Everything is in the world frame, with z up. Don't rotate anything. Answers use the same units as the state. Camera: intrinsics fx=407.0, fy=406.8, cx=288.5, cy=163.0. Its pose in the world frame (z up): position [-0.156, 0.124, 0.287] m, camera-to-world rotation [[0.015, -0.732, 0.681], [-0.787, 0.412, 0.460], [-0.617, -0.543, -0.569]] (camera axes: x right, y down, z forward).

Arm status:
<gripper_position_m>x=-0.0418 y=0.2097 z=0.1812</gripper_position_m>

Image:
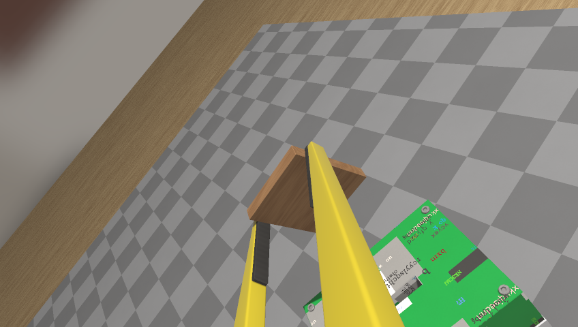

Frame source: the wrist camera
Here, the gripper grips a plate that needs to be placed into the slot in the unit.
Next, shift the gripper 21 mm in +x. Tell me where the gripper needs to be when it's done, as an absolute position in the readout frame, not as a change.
x=-0.0208 y=0.2097 z=0.1812
